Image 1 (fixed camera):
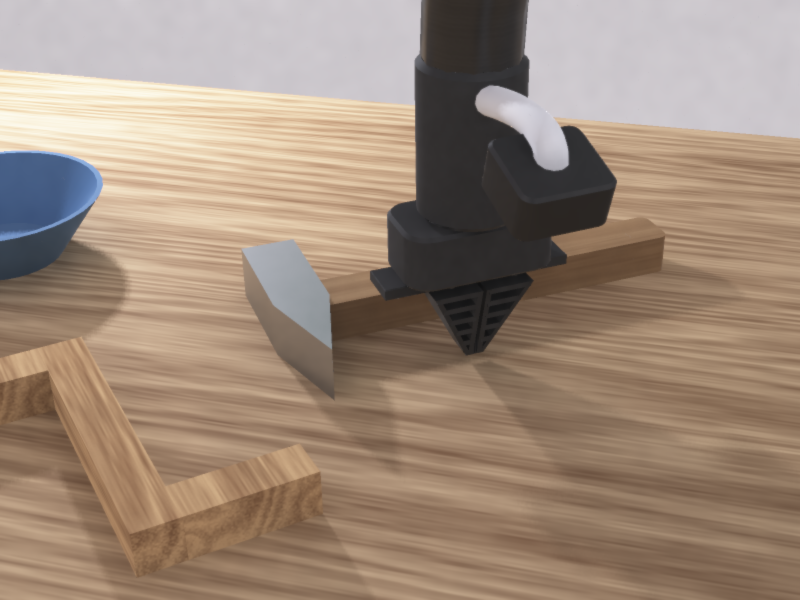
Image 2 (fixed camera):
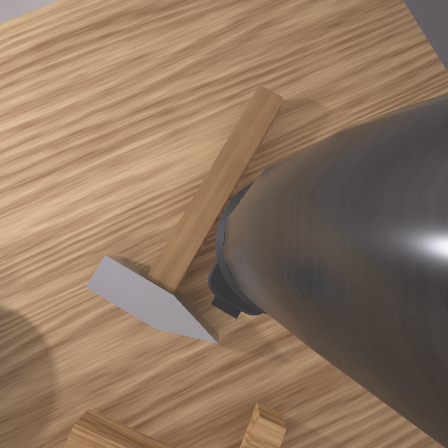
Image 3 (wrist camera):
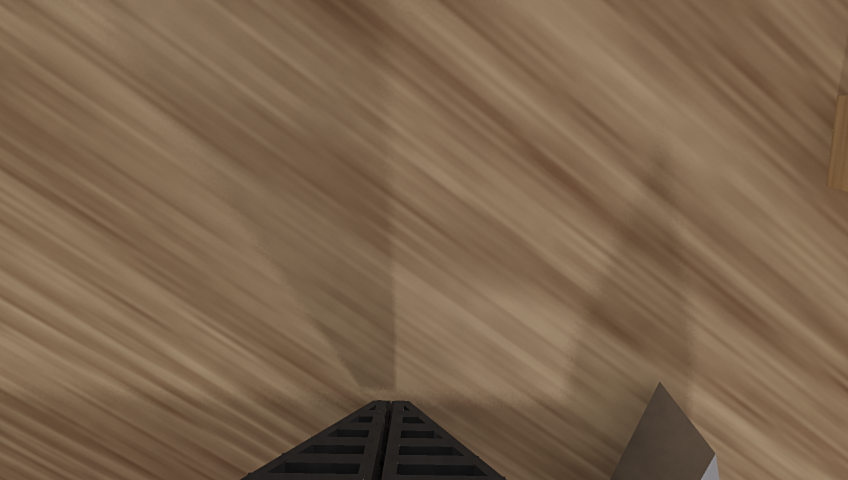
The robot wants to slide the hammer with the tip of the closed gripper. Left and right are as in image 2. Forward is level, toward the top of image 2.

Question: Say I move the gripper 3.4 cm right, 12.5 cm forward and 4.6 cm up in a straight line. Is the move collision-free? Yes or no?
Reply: Yes
